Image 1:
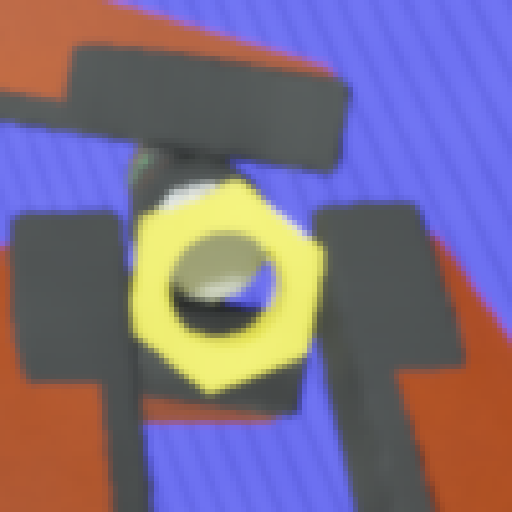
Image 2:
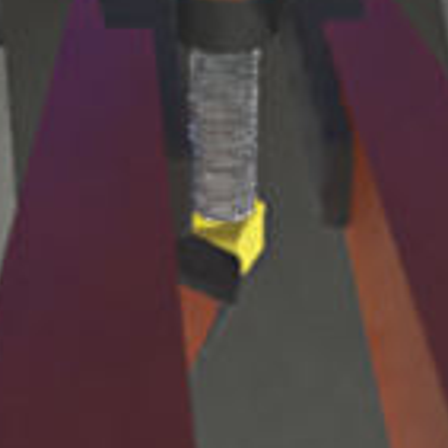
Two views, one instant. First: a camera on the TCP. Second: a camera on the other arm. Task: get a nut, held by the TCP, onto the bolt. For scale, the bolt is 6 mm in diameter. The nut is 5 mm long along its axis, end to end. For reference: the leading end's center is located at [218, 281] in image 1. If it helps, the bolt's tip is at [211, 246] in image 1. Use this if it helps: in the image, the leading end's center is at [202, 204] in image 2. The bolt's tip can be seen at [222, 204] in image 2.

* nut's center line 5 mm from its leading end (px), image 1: [226, 288]
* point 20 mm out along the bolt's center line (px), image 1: [226, 271]
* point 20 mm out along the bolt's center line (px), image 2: [220, 383]
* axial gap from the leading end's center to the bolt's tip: 0.4 mm
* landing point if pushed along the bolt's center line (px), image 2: [202, 201]
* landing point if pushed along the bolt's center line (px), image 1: [218, 280]

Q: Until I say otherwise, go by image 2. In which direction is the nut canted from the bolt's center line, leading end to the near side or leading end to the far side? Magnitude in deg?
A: 2.7° to the near side

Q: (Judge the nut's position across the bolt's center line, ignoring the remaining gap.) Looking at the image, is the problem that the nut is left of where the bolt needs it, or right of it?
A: It's left of it.

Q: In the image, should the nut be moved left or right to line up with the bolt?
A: Right

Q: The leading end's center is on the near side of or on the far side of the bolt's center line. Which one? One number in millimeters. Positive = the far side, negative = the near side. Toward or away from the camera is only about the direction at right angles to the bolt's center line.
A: +0.5

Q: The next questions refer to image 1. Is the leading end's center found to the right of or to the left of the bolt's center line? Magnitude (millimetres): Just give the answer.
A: 0.4 mm right

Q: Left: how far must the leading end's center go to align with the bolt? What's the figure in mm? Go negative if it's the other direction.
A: +0.4
